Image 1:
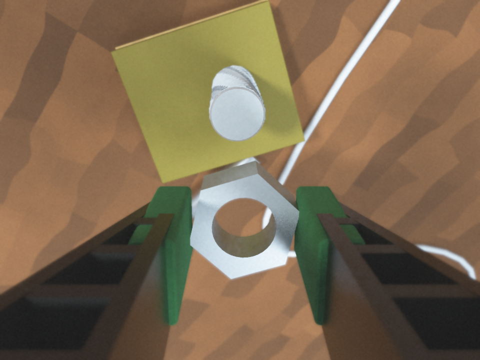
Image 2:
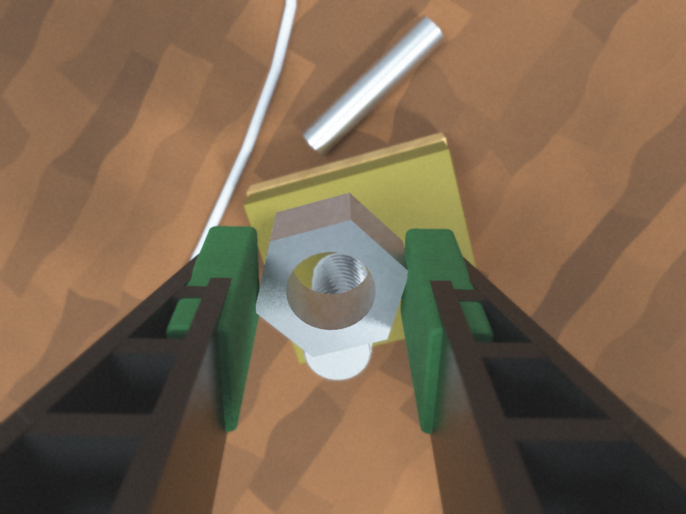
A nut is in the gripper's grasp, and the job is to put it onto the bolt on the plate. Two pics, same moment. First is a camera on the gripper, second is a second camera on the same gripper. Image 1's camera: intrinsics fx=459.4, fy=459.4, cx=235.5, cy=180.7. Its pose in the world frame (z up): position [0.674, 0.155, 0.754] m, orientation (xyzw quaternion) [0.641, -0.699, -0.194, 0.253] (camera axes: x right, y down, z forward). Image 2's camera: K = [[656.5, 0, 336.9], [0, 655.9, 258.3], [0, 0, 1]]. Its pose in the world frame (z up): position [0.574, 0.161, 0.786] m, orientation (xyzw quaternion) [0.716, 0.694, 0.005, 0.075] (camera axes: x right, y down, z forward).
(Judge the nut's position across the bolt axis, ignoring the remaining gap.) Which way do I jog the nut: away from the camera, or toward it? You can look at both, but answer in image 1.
toward
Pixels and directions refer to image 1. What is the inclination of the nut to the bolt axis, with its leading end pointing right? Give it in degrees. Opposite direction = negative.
+1.0
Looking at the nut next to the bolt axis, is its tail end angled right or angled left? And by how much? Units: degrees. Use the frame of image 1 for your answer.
left, 1.0°
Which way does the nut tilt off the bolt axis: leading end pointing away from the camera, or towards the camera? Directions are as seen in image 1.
away
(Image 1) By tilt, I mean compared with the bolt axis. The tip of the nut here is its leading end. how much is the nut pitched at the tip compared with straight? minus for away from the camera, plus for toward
-5.1°
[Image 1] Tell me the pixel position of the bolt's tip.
(237, 115)
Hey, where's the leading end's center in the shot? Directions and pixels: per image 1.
(243, 209)
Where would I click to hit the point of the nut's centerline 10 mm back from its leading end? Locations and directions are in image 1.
(243, 223)
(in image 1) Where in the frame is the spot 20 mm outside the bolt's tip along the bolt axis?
(240, 135)
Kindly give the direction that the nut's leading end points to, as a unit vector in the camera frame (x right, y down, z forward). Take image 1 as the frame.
[0.00, -0.29, 0.96]
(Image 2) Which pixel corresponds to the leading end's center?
(331, 259)
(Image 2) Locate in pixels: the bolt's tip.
(337, 352)
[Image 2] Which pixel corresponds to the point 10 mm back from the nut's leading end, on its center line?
(331, 282)
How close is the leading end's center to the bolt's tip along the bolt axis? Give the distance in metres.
0.0072 m
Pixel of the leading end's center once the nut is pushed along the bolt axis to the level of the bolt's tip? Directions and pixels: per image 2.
(332, 246)
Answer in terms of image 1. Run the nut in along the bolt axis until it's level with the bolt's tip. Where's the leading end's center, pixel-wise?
(242, 199)
